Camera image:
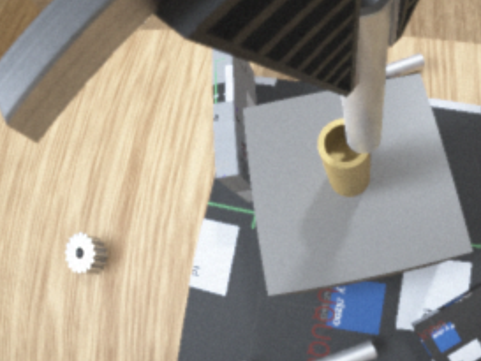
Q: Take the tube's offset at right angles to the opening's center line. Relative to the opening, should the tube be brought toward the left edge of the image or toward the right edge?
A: It should be brought toward the left edge.

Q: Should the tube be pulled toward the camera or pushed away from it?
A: pulled

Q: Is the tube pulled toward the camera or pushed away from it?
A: pushed

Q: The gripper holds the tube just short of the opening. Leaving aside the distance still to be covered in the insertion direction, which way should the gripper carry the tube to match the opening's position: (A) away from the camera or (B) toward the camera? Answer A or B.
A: B
